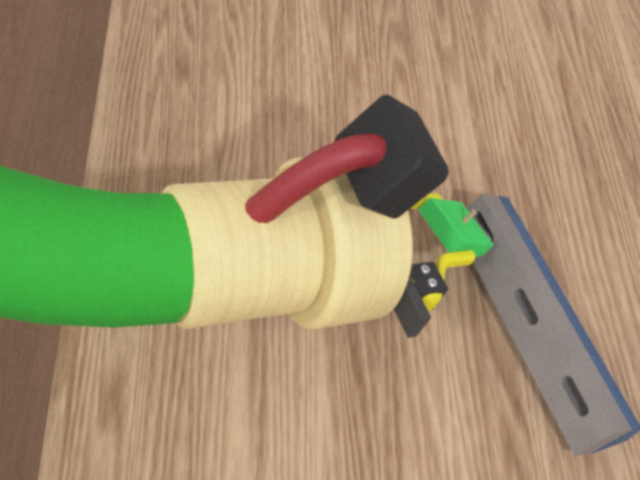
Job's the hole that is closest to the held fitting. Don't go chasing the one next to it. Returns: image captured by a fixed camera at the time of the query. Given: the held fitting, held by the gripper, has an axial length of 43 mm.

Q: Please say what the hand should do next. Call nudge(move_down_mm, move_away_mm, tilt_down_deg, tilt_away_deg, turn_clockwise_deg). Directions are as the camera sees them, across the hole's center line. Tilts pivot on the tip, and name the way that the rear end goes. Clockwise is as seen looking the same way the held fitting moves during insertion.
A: nudge(-1.6, 1.6, -1, 9, 5)
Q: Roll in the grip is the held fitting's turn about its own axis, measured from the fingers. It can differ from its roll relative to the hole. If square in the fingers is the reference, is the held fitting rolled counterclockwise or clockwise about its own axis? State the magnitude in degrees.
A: 3° counterclockwise
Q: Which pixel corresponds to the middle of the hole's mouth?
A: (482, 227)
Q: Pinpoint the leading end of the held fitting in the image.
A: (480, 230)
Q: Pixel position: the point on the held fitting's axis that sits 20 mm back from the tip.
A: (462, 228)
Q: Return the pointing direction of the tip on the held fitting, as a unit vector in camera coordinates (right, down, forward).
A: [0.64, 0.04, 0.76]
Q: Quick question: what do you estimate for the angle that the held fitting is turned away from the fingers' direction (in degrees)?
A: 22
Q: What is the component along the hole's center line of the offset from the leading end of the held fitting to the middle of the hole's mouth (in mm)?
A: 3.5
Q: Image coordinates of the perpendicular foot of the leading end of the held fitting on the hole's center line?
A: (478, 227)
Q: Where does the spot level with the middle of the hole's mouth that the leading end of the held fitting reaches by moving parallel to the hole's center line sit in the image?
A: (484, 230)
